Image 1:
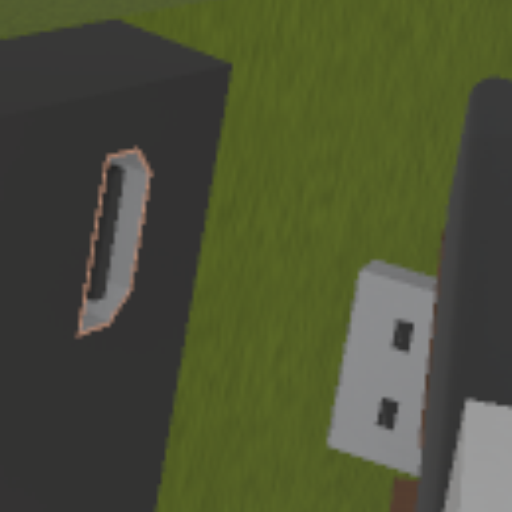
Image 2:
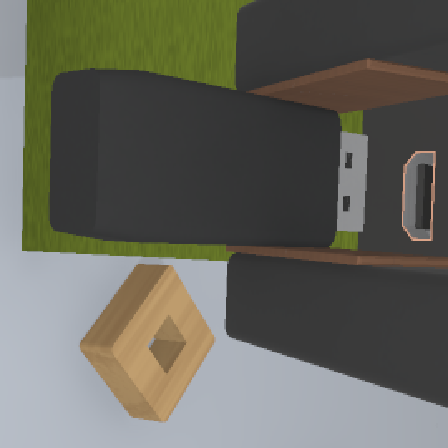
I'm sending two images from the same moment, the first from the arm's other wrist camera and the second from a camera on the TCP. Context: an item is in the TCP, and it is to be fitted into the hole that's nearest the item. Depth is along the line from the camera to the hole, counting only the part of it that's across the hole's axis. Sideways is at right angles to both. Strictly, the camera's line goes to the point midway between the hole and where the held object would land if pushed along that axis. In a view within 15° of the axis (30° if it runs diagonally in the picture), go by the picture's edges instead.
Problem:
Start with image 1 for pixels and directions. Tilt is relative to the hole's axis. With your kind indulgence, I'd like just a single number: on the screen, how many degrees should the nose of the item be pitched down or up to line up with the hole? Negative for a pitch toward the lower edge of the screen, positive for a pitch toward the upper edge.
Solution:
+7°

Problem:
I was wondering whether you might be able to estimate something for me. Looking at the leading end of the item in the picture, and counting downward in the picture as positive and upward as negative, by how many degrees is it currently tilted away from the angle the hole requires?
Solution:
+7°

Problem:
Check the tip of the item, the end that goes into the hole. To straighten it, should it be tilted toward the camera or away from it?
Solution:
Away from it

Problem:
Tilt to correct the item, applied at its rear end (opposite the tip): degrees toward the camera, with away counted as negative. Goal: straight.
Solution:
12°
